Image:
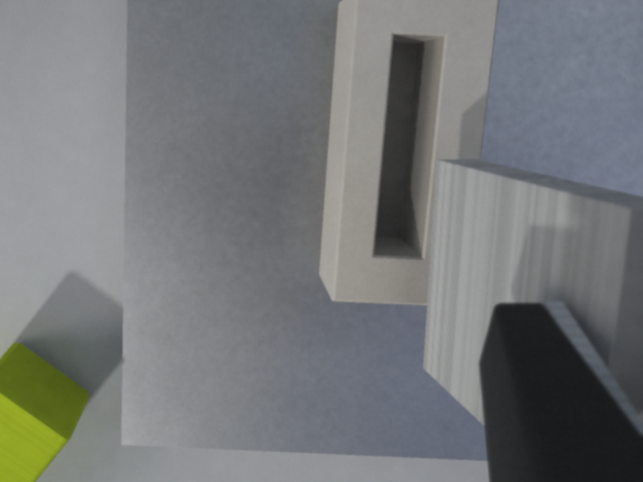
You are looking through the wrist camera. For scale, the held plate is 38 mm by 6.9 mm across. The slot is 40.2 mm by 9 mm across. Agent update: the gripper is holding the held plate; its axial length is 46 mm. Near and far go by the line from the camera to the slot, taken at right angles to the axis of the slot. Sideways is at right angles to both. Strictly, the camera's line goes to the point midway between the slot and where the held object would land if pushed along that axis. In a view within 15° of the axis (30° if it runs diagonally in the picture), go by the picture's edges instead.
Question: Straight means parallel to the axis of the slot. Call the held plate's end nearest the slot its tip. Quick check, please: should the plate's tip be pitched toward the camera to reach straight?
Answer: No
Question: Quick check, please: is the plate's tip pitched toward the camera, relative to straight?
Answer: Yes
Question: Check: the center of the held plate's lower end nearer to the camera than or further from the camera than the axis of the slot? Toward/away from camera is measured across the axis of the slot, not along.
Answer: further
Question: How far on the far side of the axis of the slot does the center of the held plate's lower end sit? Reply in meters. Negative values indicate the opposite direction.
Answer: 0.0153
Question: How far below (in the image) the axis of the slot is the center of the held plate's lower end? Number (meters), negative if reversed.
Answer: 0.0144
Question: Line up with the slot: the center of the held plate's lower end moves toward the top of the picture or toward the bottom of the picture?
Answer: up
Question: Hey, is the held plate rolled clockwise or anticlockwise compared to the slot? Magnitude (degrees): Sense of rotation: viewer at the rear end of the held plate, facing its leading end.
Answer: 3° anticlockwise
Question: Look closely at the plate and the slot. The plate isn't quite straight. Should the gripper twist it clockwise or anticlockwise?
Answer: clockwise
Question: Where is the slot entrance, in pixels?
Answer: (408, 149)
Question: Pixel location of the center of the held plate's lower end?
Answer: (447, 266)
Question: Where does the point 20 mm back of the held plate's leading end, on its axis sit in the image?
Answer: (510, 302)
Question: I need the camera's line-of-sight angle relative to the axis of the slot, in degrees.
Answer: 15
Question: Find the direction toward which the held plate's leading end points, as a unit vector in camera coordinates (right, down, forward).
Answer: [-0.15, -0.21, 0.97]
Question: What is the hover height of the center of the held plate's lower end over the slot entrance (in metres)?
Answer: 0.0072
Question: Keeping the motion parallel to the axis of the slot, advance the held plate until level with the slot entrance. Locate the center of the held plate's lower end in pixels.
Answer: (435, 256)
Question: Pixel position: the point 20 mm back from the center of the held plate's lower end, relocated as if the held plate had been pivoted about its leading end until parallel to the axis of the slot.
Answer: (489, 300)
